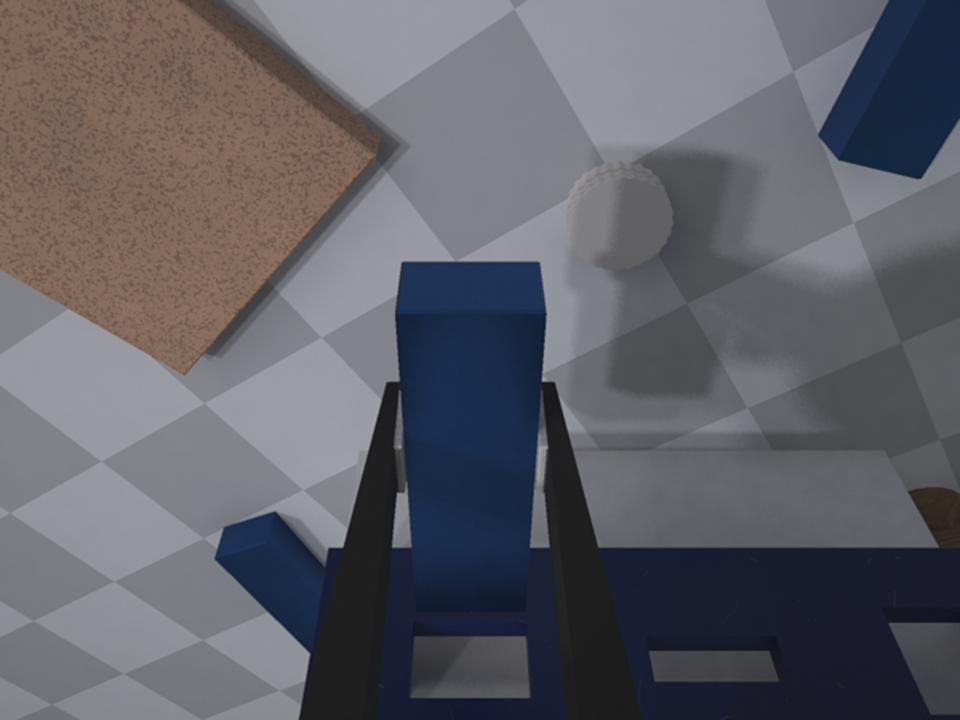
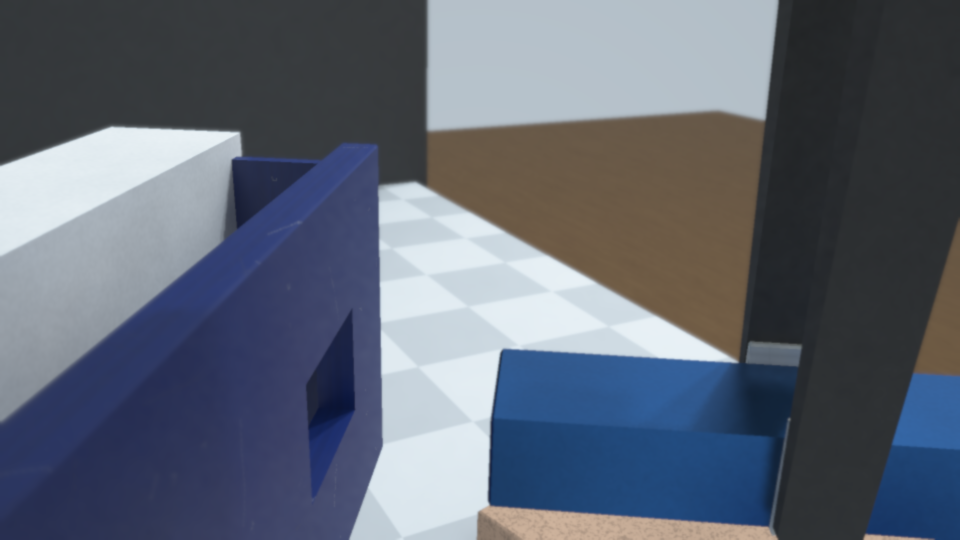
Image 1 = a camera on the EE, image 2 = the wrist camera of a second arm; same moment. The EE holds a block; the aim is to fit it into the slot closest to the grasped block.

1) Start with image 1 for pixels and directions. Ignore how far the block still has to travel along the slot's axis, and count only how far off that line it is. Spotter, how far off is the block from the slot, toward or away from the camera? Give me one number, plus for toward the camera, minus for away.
-2.4 mm
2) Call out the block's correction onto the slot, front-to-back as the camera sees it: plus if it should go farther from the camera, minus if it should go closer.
-2.4 mm
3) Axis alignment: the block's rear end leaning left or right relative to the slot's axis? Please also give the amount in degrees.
0°
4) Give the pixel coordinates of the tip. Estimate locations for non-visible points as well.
[470, 583]
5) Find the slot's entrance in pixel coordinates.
[470, 657]
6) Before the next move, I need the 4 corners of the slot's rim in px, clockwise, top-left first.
[413, 621], [527, 621], [532, 697], [408, 697]
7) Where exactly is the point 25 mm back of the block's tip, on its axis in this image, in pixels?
[470, 516]
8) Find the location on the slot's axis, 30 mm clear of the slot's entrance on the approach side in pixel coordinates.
[470, 589]
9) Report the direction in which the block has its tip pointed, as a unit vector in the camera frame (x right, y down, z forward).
[0.00, 0.78, 0.62]
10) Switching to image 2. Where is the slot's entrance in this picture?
[333, 399]
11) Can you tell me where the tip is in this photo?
[494, 422]
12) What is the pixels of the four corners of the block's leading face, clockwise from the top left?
[499, 352], [497, 424], [487, 501], [490, 419]
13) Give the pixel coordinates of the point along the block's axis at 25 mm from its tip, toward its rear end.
[635, 431]
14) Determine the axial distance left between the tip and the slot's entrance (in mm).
29.0
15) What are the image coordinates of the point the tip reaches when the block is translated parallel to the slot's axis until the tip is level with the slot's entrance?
[333, 411]
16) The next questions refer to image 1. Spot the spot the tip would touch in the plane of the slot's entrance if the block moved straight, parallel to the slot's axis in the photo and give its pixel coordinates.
[470, 649]
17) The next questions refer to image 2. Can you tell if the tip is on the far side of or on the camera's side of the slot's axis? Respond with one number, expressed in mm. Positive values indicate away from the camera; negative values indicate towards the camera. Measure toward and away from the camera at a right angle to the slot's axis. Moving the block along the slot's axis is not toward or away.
1.1
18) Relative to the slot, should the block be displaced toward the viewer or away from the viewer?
Toward the viewer
